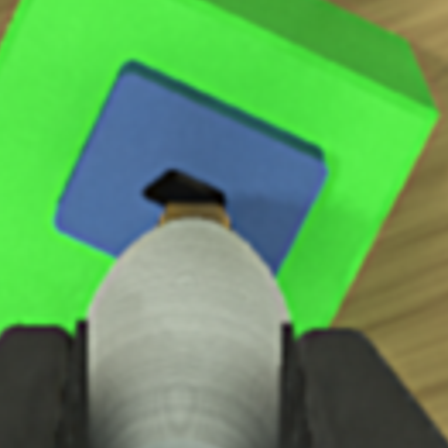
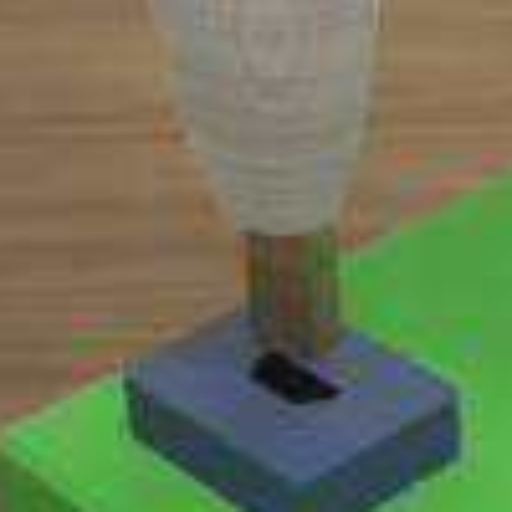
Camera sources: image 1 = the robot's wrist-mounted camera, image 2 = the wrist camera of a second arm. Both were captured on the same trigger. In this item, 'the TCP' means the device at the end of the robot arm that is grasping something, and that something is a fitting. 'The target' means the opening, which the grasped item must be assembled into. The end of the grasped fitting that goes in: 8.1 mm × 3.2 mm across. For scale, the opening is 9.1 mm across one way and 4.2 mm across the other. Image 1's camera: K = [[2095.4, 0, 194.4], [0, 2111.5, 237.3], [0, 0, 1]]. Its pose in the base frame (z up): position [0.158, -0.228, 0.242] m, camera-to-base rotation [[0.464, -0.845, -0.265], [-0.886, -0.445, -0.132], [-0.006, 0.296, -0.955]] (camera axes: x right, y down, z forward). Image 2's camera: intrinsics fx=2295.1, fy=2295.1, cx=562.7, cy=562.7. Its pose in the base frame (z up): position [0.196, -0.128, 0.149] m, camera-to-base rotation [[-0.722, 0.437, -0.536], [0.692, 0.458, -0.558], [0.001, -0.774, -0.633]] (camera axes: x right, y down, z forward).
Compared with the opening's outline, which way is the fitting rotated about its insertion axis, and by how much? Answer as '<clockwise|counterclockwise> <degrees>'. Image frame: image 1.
counterclockwise 25

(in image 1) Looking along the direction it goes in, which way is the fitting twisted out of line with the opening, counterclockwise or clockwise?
It's twisted 25° counterclockwise out of line.

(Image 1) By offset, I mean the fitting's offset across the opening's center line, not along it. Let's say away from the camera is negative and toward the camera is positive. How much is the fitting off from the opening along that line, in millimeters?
-1.6 mm

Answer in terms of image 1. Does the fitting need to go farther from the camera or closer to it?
Closer to the camera, by 1.6 mm.
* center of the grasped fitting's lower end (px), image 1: (194, 220)
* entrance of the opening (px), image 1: (189, 197)
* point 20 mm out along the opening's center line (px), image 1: (188, 260)
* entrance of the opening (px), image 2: (289, 380)
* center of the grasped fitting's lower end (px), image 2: (290, 344)
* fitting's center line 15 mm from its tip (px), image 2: (277, 180)
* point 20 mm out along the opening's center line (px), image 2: (269, 161)
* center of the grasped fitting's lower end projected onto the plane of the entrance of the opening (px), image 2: (292, 369)
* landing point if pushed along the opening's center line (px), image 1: (194, 213)
